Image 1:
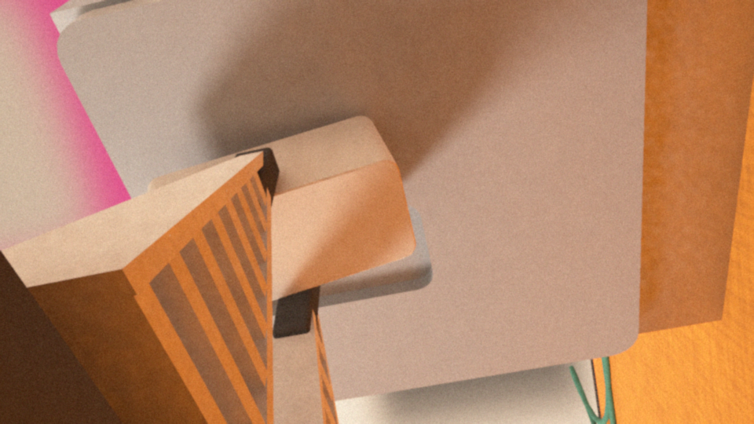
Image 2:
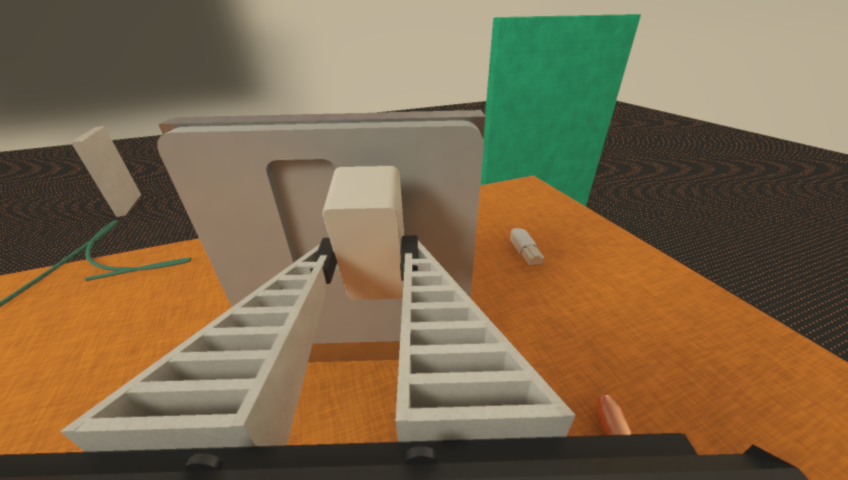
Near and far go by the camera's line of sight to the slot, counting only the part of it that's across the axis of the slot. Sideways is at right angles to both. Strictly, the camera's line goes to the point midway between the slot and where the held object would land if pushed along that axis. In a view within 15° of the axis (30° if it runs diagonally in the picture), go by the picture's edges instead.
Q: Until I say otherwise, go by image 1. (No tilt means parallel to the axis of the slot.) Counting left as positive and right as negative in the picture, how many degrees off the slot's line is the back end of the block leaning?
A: -11°

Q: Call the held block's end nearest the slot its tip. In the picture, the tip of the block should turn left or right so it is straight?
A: right

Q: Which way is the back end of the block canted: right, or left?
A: It's canted right.

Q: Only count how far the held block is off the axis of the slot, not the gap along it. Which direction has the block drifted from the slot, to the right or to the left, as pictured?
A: It has drifted to the left.

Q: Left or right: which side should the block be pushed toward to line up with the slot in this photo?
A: right

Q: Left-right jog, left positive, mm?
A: -13 mm

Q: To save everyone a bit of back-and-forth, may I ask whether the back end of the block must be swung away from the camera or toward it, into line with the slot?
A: Away

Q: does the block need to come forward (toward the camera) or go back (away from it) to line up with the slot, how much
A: back, 22 mm

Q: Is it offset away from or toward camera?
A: Toward
